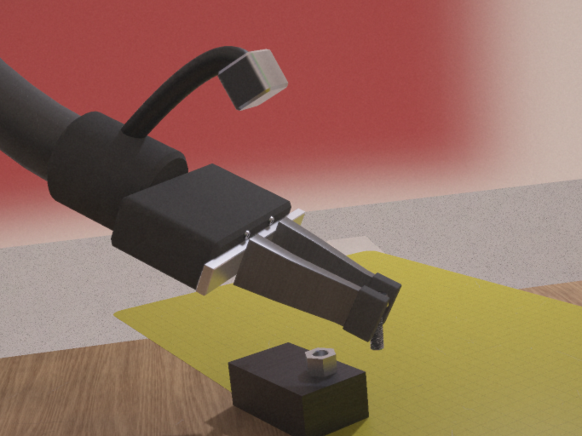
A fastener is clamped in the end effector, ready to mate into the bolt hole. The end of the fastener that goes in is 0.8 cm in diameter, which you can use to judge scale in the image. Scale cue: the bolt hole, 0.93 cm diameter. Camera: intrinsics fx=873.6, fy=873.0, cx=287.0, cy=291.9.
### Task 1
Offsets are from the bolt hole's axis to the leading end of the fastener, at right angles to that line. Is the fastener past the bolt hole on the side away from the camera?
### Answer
No
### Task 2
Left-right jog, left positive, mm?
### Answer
33 mm
